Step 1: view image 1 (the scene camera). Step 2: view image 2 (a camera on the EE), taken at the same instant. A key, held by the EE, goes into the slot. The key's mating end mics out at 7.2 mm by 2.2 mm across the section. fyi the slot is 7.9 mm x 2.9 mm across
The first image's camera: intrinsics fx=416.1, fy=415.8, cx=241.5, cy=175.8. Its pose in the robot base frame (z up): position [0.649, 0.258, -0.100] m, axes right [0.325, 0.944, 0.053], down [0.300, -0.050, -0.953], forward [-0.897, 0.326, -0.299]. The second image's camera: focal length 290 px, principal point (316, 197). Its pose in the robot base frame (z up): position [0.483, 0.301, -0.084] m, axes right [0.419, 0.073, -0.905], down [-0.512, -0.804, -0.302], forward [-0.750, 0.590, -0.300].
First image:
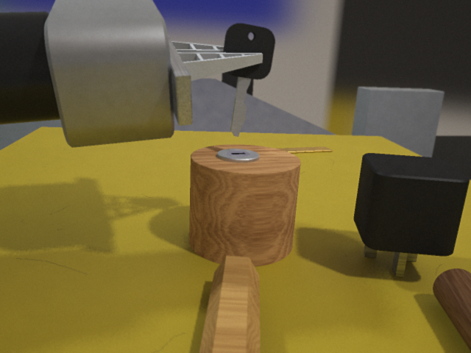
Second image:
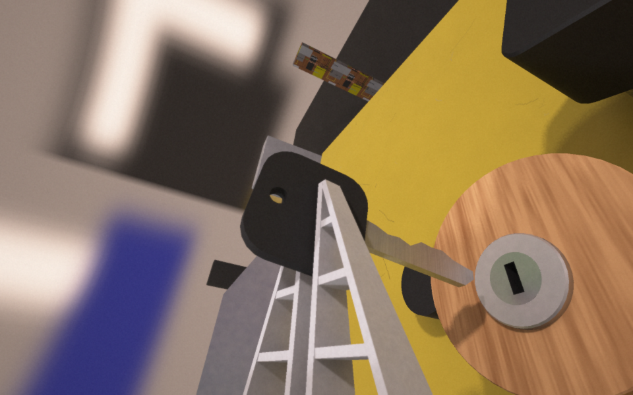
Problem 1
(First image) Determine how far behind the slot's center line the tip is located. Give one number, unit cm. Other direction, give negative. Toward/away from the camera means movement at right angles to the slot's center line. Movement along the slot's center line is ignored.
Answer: +0.54
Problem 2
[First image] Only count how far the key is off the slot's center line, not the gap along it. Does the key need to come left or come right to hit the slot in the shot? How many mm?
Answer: Right, 1.7 mm
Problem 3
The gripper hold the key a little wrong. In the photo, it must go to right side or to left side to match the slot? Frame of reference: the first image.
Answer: Right side
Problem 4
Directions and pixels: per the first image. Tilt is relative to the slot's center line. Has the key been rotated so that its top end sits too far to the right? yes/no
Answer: yes
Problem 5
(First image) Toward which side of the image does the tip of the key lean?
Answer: Left
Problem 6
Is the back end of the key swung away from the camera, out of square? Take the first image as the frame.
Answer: Yes
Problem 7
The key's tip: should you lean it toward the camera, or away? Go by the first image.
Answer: away
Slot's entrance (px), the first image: (238, 153)
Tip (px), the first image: (236, 136)
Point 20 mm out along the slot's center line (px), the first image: (240, 117)
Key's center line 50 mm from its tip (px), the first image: (250, 43)
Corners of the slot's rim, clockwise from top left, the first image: (230, 153), (244, 152), (245, 154), (232, 154)
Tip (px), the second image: (469, 276)
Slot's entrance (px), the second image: (513, 277)
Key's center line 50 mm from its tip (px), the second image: (291, 204)
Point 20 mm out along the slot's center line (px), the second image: (453, 258)
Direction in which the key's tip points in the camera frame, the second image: [0.90, 0.38, 0.22]
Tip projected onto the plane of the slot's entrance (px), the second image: (493, 283)
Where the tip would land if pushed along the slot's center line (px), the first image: (235, 151)
